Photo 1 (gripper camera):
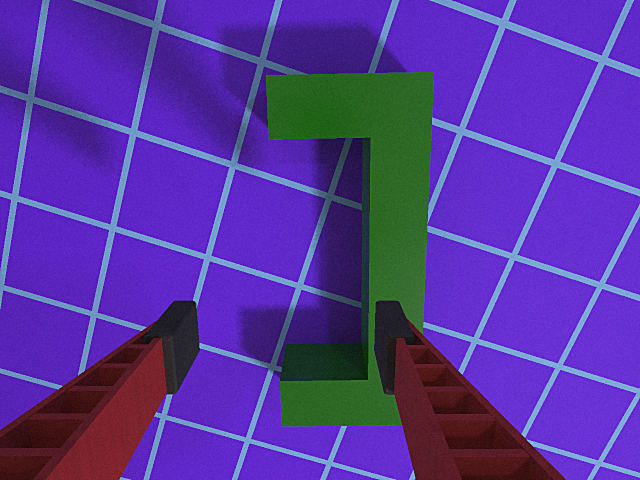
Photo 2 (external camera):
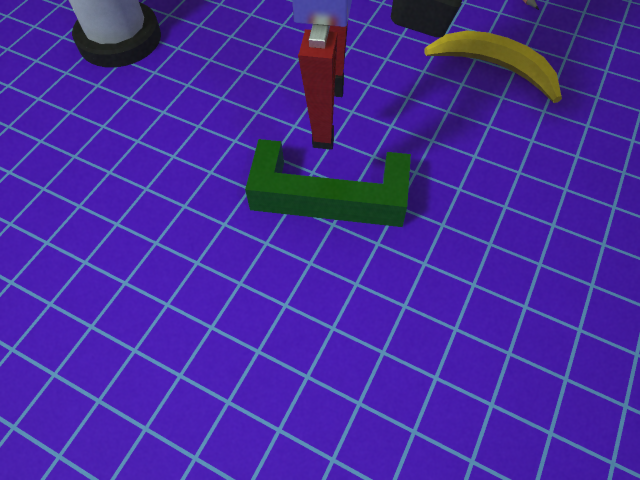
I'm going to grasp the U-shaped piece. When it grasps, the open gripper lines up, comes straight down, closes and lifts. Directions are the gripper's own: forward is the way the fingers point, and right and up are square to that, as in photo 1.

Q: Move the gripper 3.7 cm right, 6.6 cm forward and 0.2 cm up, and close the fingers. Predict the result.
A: It's held firmly, and lifts cleanly.

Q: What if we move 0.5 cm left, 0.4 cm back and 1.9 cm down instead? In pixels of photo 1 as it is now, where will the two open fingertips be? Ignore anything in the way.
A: (181, 395) and (356, 396)

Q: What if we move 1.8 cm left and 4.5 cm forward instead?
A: (183, 274) and (314, 274)
